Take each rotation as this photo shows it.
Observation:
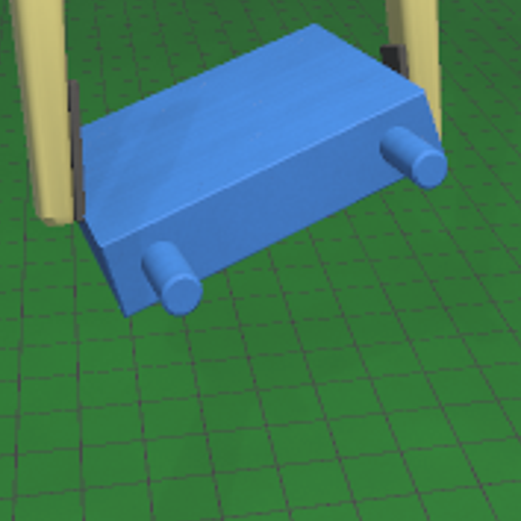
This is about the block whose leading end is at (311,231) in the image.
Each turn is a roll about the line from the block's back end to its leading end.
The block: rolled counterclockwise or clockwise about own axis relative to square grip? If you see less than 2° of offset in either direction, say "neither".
Counterclockwise
